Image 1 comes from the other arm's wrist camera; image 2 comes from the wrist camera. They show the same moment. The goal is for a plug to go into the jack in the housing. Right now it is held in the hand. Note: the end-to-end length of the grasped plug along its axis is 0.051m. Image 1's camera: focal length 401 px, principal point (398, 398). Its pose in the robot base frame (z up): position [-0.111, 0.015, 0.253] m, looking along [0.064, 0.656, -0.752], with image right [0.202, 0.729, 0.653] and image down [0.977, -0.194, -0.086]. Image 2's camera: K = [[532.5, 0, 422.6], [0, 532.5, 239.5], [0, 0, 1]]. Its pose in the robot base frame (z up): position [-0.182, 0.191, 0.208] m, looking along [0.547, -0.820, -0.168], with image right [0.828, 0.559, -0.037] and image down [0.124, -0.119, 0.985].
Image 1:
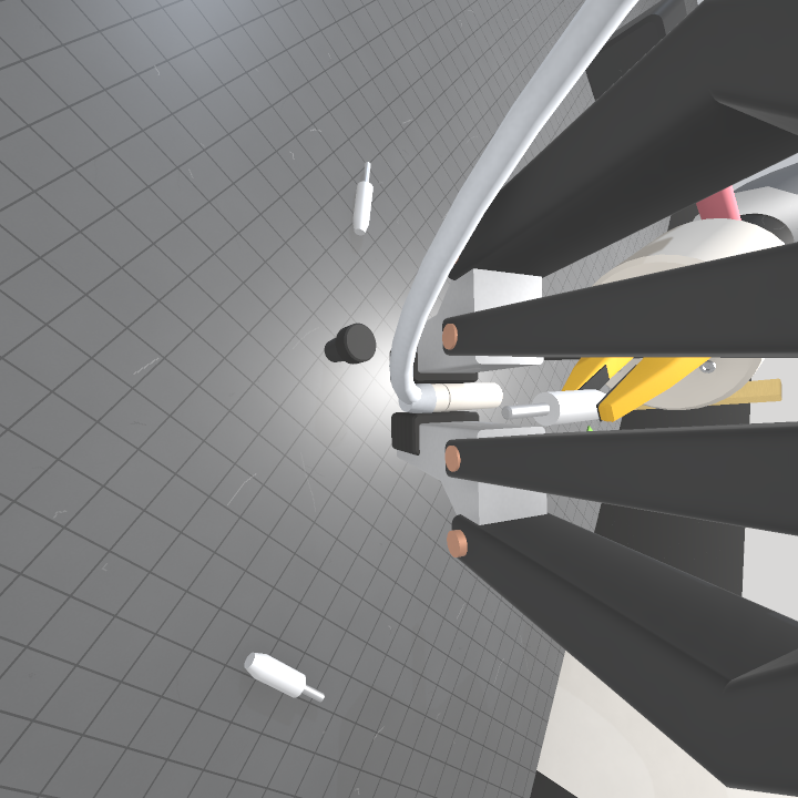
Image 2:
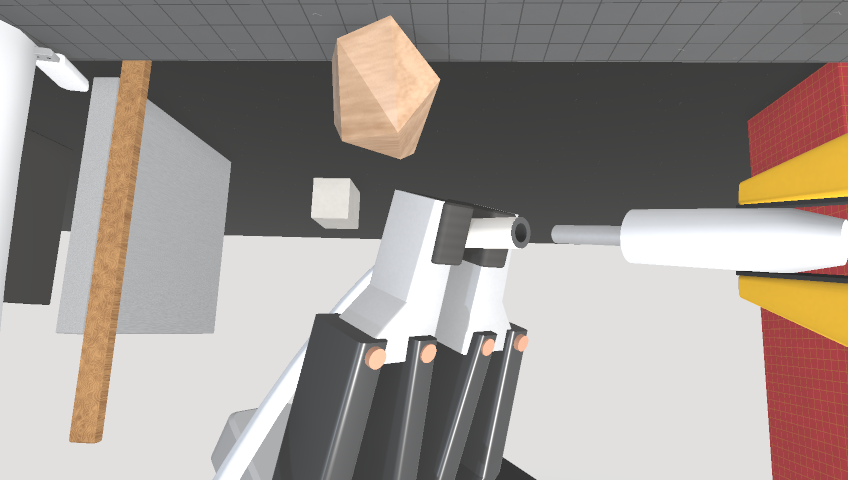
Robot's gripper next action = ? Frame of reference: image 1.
Shift the plug 5.1 mm up in the image. Then slide it straight in.

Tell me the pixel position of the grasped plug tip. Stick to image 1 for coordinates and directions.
(505, 413)

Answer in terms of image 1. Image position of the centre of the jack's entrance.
(492, 395)

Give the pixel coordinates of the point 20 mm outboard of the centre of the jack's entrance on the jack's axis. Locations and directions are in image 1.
(536, 393)

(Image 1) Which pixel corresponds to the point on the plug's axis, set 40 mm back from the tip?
(586, 405)

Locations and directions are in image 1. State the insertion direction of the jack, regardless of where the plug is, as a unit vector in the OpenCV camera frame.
[-0.81, 0.04, -0.58]

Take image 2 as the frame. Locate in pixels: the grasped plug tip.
(554, 234)

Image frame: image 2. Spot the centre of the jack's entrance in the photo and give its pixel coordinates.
(520, 232)

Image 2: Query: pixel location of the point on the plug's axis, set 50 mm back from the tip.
(837, 242)

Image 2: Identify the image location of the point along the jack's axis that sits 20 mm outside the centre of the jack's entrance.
(605, 231)

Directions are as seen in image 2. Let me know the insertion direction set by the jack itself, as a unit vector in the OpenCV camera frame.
[-0.68, 0.00, 0.73]

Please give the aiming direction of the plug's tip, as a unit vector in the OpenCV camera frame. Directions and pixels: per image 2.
[-0.67, -0.03, 0.74]

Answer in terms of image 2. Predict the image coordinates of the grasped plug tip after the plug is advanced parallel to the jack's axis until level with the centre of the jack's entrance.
(534, 234)

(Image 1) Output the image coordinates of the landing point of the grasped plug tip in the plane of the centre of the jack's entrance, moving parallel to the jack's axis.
(492, 414)

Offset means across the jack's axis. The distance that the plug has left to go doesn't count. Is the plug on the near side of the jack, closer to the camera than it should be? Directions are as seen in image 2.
No

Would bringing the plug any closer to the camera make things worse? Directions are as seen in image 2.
No

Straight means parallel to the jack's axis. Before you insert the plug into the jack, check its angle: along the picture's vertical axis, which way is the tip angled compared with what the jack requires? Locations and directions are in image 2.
Up
